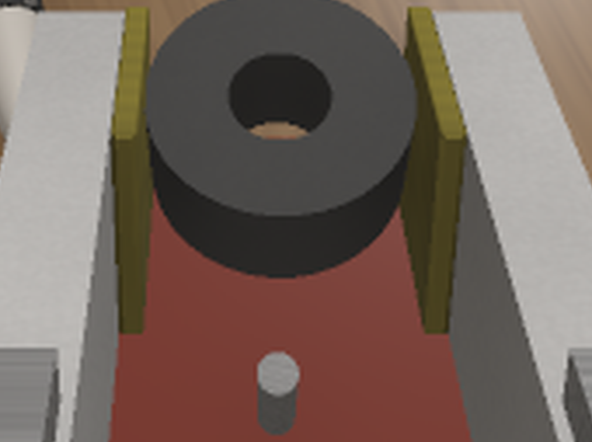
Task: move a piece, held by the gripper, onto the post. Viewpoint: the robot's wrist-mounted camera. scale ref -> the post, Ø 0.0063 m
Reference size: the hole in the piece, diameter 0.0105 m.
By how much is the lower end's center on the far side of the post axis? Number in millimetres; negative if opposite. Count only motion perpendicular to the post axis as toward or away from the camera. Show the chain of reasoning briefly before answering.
Lower end at x=277, y=164, post at x=277, y=373
Gap along the axis ≈ 70.2 mm
Pushed straight on, it lands at x=272, y=347
Its miss has a component of 25.7 px away from the camera
Scale that way ≈ 6.61 px/mm
Offset = 25.7 / 6.61 = 3.9 mm
Final answer: 3.9

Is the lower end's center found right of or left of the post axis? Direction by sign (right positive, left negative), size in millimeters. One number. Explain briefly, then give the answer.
Lower end at x=277, y=164, post at x=277, y=373
Gap along the axis ≈ 70.2 mm
Pushed straight on, it lands at x=272, y=347
Its miss has a component of 5.9 px left
Scale that way ≈ 6.65 px/mm
Offset = 5.9 / 6.65 = 0.9 mm
Final answer: -0.9
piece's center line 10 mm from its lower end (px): x=279, y=113
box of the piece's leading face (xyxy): [152, 61, 404, 278]
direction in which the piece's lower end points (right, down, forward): [0.03, 0.61, 0.79]
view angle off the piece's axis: 31 deg
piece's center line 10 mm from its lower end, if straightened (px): x=278, y=125
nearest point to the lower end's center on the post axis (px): x=284, y=198
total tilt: 8 deg
